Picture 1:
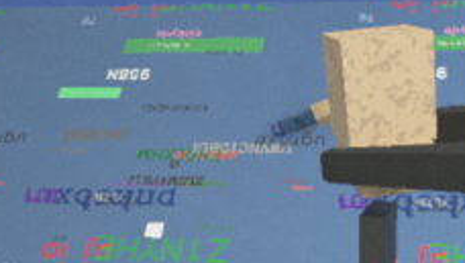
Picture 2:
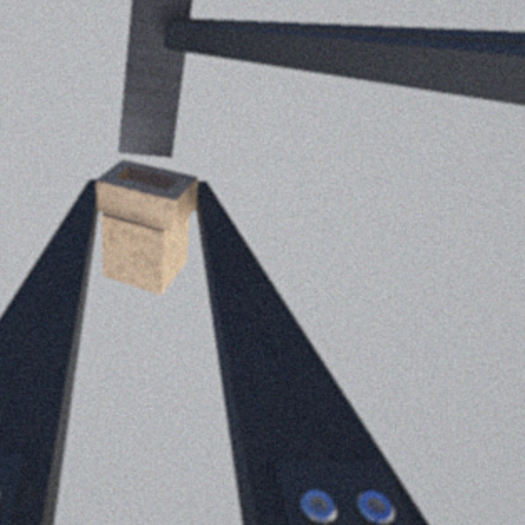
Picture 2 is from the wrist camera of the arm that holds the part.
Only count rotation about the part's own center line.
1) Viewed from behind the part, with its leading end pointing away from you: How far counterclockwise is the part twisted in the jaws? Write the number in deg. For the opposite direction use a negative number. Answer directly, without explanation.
26.6
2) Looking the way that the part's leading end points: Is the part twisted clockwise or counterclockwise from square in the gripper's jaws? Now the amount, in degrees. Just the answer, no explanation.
Counterclockwise, 26.6°
